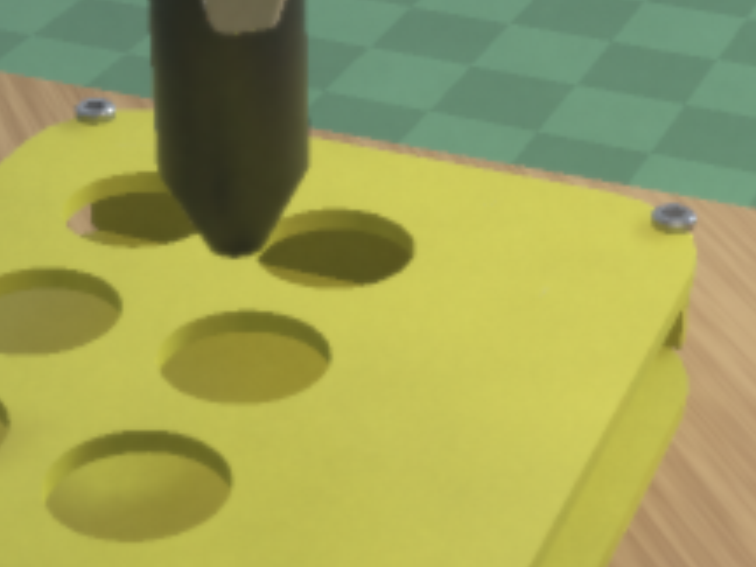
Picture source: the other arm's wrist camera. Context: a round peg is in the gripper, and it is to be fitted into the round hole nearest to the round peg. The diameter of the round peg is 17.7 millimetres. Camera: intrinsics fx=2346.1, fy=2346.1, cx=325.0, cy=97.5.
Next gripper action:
It's lined up and straight, so guide it straight in.
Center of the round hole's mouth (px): [244, 356]
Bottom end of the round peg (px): [236, 243]
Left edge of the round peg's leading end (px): [207, 244]
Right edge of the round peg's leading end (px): [265, 242]
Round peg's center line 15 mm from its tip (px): [232, 130]
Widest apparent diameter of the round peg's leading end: 58 px
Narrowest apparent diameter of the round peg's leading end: 29 px
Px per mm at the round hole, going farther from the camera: 4.5
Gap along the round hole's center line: 14.9 mm
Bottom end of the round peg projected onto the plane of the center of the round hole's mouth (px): [239, 351]
